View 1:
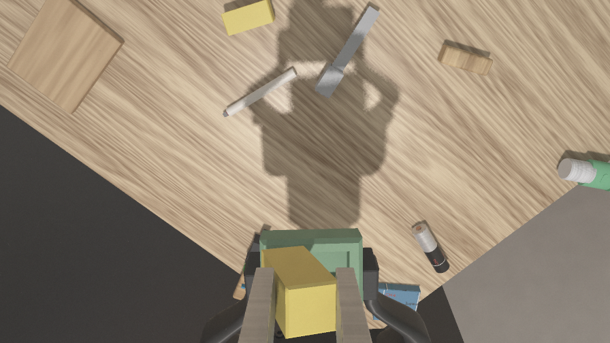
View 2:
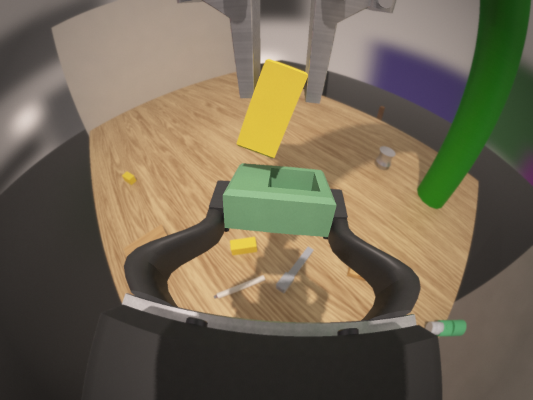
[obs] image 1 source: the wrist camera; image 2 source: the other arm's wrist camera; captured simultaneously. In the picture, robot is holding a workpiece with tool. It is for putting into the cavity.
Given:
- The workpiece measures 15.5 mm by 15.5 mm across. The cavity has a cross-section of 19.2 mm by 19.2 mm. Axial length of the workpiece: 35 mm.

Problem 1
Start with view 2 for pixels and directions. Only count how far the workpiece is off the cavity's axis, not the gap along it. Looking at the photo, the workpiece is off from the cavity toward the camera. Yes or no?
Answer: No
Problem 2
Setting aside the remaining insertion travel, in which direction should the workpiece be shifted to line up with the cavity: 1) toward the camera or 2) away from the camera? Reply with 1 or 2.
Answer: 1
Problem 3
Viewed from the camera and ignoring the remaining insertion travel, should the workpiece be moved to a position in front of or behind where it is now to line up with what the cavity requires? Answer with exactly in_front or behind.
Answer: in_front
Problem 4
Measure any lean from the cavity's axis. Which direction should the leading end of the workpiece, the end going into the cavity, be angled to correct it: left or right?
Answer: right
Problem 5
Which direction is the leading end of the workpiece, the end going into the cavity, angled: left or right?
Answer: left
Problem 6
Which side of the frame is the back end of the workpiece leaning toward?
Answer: Right
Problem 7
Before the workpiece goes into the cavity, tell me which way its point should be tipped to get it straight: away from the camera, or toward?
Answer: Toward
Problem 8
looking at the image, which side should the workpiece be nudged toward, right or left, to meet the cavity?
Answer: right
